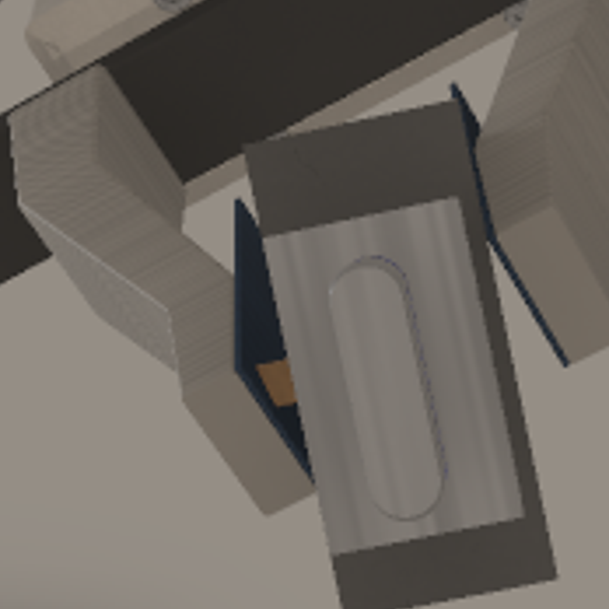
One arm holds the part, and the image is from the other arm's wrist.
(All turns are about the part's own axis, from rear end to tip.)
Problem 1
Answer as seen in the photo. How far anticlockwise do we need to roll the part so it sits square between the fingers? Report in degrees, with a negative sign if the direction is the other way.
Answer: 16
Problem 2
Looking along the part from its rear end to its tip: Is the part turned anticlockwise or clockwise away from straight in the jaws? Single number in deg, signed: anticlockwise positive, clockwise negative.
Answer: 16
